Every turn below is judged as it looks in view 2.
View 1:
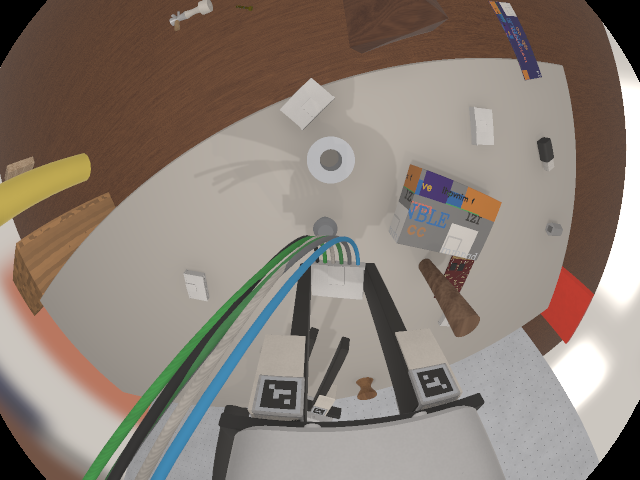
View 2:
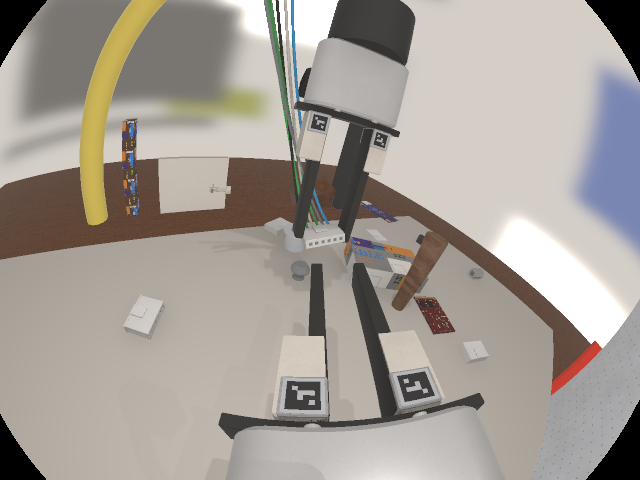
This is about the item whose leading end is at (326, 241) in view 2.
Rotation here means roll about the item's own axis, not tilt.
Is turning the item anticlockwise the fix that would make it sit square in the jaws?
No
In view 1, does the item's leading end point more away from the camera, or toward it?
Away
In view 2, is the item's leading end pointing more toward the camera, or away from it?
Toward
